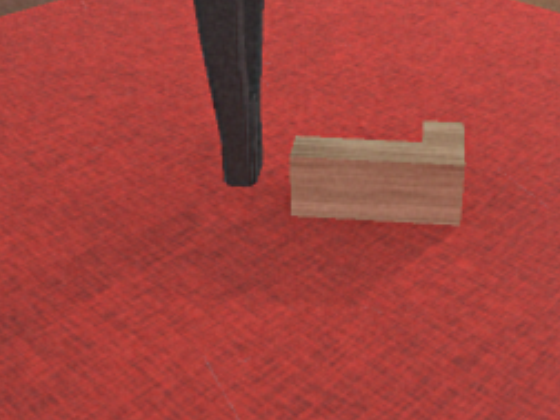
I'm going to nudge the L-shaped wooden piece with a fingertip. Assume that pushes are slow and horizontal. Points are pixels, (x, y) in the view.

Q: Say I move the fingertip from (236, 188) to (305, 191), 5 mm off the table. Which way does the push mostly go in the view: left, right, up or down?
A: right

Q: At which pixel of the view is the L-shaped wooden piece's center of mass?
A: (391, 176)

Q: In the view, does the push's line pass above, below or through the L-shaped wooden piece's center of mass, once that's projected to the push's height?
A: Through it

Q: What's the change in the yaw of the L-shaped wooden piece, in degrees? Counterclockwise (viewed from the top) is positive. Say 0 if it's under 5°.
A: 0
